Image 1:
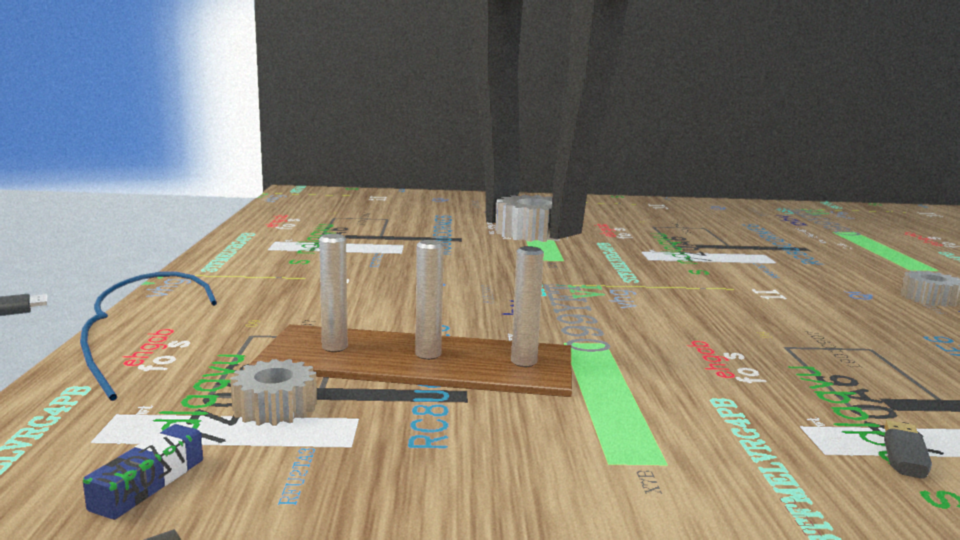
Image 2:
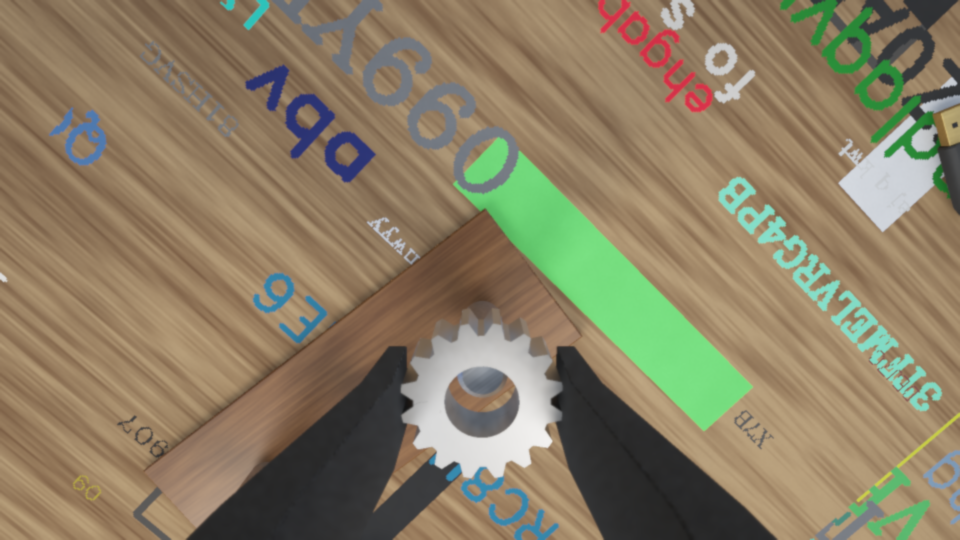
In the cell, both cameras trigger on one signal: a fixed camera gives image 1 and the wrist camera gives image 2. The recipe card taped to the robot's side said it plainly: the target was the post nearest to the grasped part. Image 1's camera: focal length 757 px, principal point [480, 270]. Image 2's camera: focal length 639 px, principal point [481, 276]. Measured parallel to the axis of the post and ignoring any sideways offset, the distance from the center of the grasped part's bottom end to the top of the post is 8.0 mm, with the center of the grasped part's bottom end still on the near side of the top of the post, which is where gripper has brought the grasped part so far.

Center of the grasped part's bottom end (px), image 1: [532, 232]
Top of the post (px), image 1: [530, 248]
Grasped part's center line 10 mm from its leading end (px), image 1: [534, 213]
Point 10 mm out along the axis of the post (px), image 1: [531, 229]
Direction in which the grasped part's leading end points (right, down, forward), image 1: [-0.04, 0.96, 0.28]
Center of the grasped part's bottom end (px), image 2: [481, 379]
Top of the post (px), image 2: [482, 375]
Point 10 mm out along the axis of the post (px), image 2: [482, 388]
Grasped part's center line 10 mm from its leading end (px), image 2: [481, 393]
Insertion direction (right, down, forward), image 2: [0.00, -0.18, 0.98]
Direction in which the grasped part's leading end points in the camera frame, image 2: [0.00, -0.18, 0.98]
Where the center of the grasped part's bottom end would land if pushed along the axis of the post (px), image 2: [481, 369]
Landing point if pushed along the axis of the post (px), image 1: [532, 248]
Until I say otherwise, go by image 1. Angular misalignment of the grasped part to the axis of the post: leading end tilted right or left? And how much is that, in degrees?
0°
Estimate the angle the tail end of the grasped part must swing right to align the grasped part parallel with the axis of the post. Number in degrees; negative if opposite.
0
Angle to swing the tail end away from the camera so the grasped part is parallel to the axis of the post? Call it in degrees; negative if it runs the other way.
0
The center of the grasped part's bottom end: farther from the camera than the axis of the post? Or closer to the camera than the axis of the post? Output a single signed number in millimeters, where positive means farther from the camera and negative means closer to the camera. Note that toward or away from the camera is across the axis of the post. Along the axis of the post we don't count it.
1.3
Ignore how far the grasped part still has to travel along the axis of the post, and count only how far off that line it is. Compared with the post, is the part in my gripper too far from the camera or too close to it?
It's too far from the camera.
